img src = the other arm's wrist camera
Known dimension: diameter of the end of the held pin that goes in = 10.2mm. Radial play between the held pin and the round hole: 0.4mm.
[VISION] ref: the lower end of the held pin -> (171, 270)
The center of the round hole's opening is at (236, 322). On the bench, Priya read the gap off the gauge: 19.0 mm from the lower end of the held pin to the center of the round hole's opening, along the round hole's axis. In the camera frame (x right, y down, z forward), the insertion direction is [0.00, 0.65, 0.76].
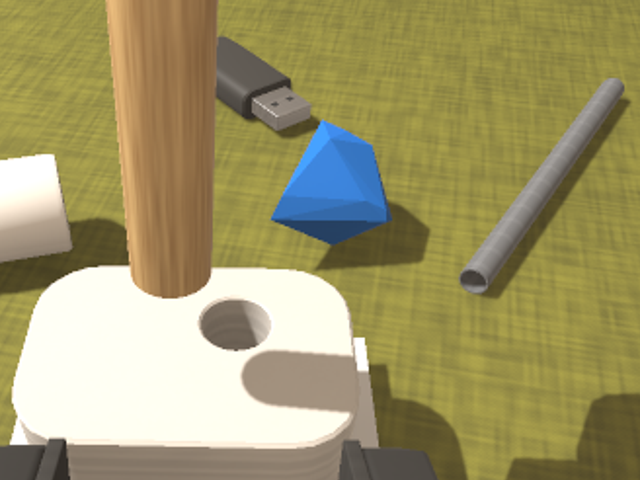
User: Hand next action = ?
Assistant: Move the held pin 8.8 mm to the right and 8.6 mm away from the viewer. Then guide it straight in.
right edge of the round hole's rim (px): (271, 321)
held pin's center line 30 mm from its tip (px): (163, 31)
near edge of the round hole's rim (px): (237, 349)
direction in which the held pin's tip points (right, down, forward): [-0.03, 0.66, 0.75]
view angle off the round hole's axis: 43.4 degrees
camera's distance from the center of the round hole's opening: 11.1 cm
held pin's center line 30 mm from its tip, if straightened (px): (152, 32)
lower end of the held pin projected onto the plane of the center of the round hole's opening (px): (178, 367)
